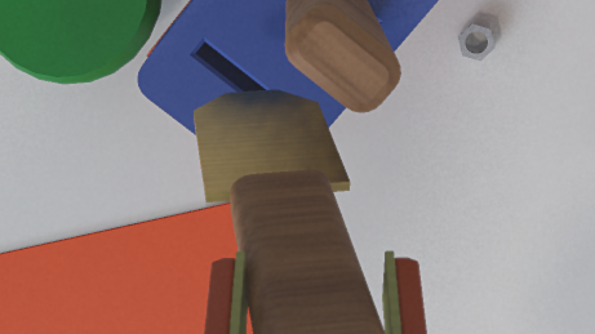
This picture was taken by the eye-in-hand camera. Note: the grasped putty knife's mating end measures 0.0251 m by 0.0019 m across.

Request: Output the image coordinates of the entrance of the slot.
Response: (247, 85)
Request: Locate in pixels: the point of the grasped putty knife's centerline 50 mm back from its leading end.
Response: (288, 228)
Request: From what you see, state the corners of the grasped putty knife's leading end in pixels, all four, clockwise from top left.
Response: (225, 92), (277, 89), (277, 93), (225, 96)
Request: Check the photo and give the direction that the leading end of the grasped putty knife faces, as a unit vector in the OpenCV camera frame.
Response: [-0.17, -0.47, 0.87]
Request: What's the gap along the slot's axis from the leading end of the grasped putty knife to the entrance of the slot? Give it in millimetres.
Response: Hard to tell when looking along the axis: about 0 to 18 mm. A side view would help.
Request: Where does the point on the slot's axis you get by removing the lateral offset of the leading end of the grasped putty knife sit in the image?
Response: (243, 102)
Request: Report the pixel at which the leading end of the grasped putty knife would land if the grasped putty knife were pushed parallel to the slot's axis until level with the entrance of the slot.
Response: (254, 76)
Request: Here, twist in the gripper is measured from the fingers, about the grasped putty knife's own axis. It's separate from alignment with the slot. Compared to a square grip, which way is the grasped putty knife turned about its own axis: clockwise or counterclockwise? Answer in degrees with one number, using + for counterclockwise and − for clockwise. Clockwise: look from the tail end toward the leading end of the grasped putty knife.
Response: -1.2
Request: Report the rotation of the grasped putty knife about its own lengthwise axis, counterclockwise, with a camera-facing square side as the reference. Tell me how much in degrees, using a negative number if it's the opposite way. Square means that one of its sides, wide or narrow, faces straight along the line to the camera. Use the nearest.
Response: -12.7
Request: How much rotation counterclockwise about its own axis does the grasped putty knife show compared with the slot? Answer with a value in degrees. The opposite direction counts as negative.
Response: 40.0
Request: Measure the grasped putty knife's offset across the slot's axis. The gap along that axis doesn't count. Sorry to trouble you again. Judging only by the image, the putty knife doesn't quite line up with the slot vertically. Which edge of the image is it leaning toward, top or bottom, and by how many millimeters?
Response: Top, 2.0 mm
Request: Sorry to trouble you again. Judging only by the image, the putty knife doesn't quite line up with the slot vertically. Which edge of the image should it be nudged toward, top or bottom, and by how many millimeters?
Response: Bottom, 2.0 mm
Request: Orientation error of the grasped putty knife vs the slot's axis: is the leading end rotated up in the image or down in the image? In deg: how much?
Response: Up, 12.1°
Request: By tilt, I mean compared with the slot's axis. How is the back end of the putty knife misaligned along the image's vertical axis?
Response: Tilted down
